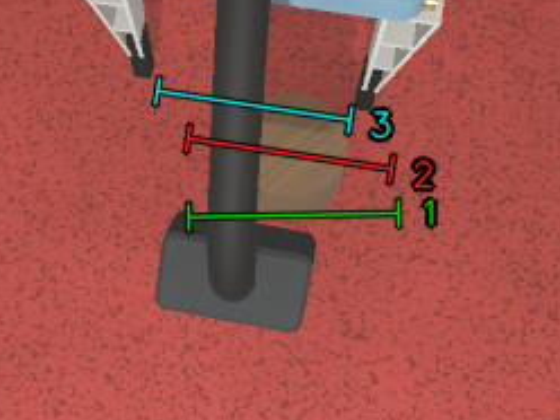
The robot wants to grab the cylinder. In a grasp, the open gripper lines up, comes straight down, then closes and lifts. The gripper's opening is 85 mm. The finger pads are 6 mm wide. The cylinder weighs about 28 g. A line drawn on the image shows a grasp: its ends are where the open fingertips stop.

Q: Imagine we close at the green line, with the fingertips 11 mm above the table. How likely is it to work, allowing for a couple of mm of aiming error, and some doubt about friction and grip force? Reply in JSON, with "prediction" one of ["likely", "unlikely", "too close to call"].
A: {"prediction": "unlikely"}
